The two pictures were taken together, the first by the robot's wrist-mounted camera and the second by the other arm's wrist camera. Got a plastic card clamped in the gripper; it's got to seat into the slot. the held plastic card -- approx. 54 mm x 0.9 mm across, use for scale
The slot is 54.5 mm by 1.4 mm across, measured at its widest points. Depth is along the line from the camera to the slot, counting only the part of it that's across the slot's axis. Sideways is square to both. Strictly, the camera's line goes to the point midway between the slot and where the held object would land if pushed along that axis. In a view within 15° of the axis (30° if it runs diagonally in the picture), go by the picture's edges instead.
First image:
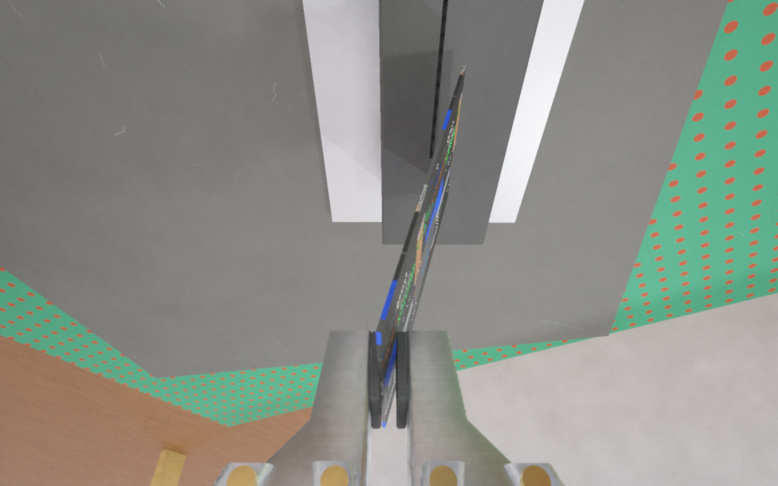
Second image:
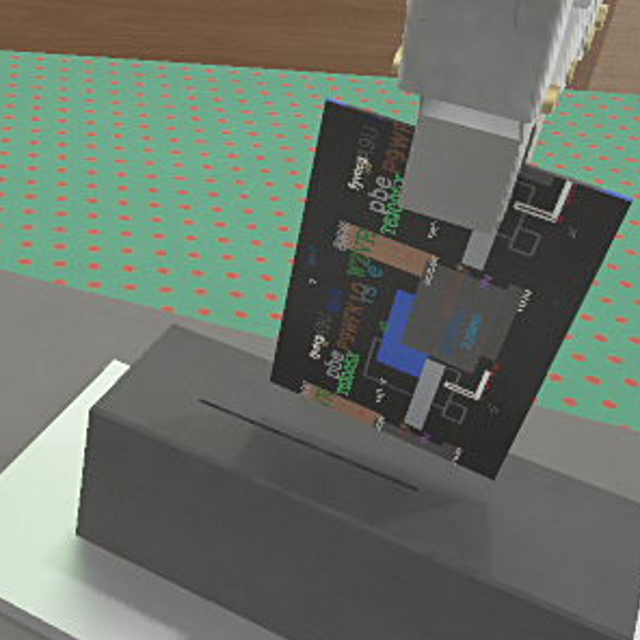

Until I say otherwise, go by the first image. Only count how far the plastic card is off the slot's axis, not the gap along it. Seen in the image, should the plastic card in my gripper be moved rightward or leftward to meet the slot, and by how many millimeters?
Leftward, 3 mm
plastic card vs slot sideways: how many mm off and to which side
3 mm, right
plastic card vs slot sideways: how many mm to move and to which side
3 mm, left
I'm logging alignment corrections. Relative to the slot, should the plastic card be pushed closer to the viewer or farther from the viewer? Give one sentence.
It should be pushed closer to the viewer.
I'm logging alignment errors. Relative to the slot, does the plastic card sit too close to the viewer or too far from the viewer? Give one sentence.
It sits too far from the viewer.
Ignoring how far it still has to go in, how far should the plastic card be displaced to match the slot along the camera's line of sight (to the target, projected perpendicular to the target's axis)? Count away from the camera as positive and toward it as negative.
-15 mm
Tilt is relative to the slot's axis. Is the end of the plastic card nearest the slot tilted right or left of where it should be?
right
